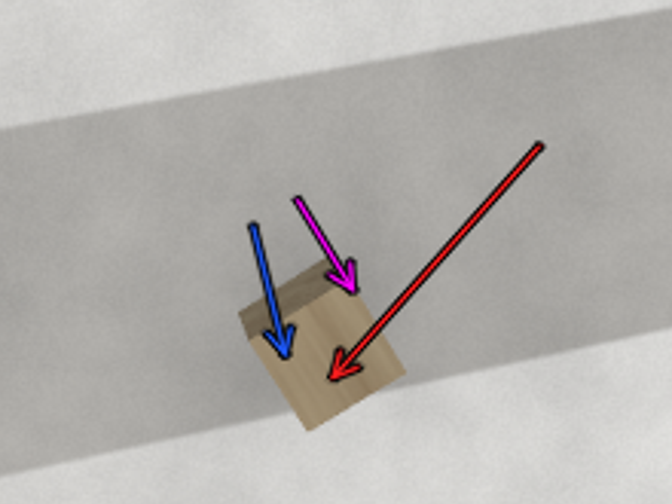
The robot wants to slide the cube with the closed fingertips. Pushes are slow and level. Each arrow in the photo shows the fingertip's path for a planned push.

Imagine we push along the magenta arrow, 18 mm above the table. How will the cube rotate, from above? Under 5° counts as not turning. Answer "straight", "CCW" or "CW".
CW
